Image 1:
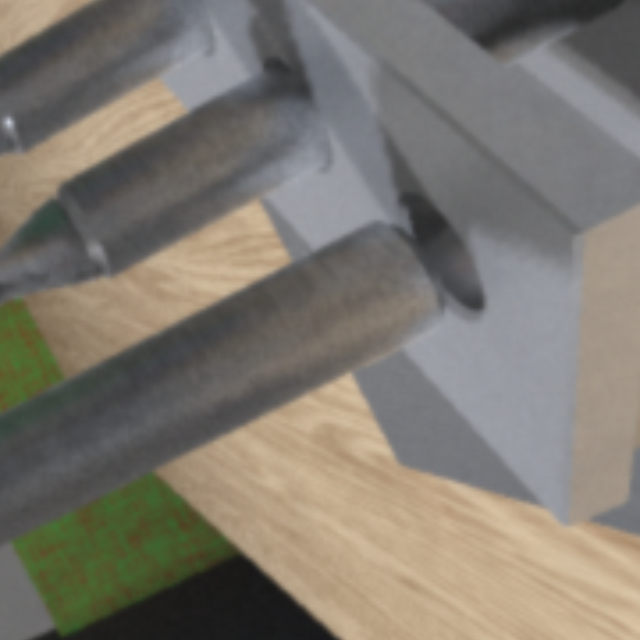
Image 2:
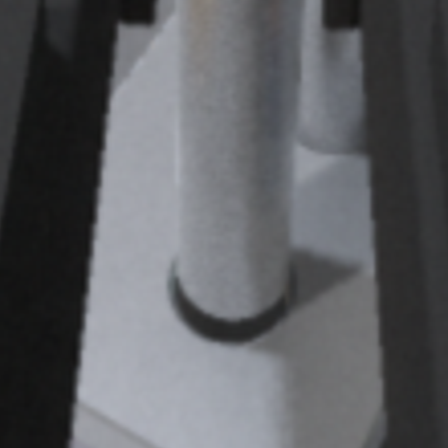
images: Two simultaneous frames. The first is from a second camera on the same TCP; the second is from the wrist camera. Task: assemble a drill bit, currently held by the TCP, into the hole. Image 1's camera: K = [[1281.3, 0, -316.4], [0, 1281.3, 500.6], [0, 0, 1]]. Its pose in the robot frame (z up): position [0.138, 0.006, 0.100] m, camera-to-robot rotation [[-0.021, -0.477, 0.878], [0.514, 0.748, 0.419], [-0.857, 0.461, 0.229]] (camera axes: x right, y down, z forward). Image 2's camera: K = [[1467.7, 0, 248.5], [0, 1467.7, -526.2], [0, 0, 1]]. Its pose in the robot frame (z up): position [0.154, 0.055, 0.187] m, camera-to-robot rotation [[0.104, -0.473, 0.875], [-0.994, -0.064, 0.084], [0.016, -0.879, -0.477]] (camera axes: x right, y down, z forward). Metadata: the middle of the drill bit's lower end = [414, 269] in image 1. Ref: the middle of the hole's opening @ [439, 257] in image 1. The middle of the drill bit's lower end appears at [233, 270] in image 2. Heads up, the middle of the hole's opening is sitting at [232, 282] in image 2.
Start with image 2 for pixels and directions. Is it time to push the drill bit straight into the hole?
Yes. It's lined up and straight, so guide it straight in.
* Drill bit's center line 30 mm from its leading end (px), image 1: [53, 453]
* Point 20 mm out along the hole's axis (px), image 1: [191, 383]
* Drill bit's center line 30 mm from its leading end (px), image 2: [239, 28]
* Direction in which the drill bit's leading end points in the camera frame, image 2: [-0.02, 0.88, 0.48]
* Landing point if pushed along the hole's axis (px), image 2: [233, 283]
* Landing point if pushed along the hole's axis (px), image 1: [439, 257]
